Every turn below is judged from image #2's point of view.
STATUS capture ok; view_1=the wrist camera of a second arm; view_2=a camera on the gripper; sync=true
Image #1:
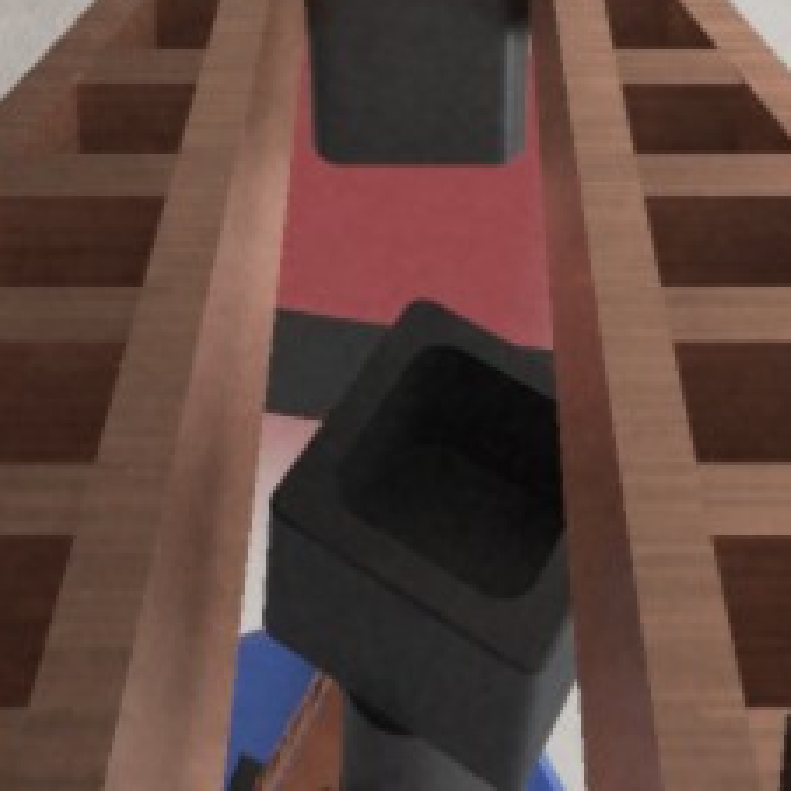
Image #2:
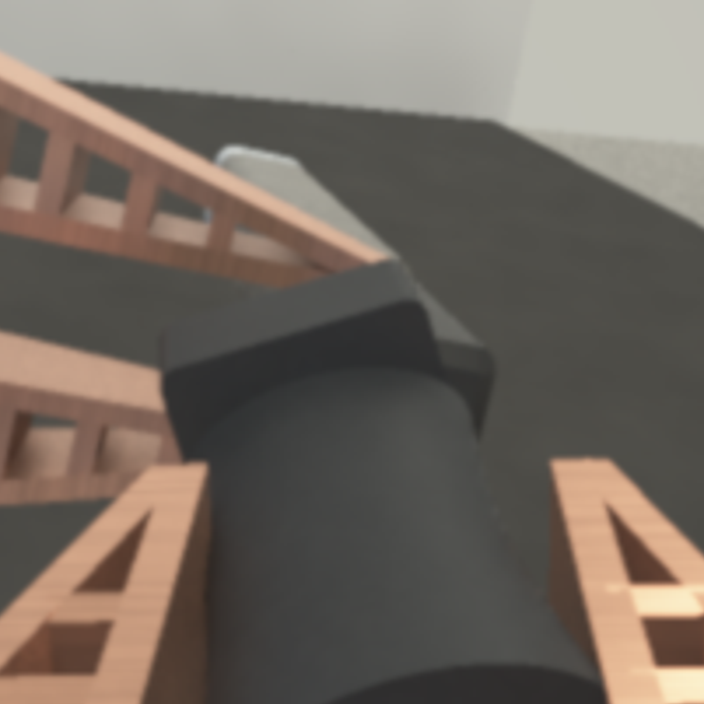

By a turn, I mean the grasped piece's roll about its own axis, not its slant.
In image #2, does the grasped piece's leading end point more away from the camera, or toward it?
Away
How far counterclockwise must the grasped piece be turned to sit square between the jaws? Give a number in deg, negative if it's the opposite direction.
-14.2
